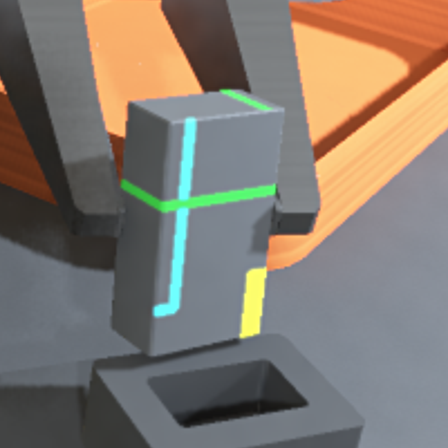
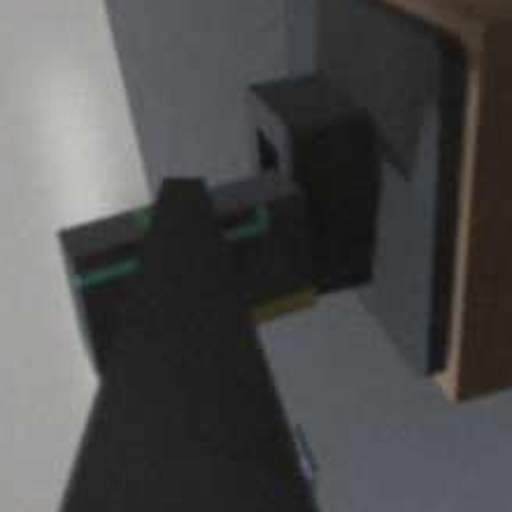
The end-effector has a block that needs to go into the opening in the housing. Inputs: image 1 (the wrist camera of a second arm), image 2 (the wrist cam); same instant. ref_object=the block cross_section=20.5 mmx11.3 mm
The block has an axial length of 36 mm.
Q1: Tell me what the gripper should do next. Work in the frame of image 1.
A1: Tilt the block's rear end 5 degrees right and 6 degrees toward the camera, pivoting on its tip. Twist it 6 degrees clockwise, as seen from its rear end. Move the block 8 mm right and 12 mm toward the camera. Then push it straight in.
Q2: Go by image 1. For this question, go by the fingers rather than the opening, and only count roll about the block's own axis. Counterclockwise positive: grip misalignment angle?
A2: +21°
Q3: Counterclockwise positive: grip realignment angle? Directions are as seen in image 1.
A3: -21°
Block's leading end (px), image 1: [184, 331]
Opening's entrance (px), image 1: [226, 392]
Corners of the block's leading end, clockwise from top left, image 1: [108, 328], [216, 305], [260, 334], [149, 359]
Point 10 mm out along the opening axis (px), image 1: [238, 334]
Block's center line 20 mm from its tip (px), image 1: [196, 210]
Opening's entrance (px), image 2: [270, 191]
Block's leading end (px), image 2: [294, 236]
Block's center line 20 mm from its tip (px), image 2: [179, 272]
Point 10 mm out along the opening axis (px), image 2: [216, 203]
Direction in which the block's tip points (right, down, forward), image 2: [0.93, -0.25, 0.28]
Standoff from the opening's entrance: 1 mm
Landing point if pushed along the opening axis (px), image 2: [300, 235]
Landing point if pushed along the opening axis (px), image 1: [183, 336]
